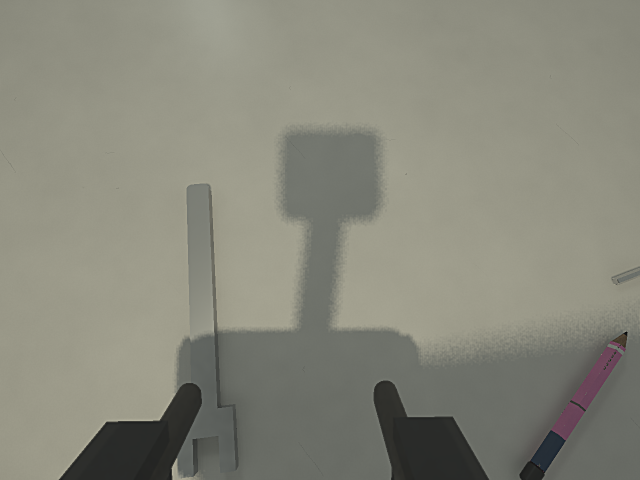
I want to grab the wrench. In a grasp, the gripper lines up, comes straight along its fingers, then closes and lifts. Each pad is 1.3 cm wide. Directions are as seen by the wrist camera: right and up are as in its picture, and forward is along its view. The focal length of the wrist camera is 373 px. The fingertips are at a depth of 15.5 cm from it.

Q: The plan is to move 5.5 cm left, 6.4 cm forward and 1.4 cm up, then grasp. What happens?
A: It's held firmly, and lifts cleanly.

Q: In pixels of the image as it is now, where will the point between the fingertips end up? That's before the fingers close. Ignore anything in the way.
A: (204, 326)

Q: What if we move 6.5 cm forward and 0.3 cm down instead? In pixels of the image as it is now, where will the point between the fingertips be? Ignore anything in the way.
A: (297, 353)

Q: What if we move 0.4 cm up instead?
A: (288, 386)

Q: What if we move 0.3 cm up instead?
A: (288, 387)

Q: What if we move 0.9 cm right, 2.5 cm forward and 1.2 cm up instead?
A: (311, 348)
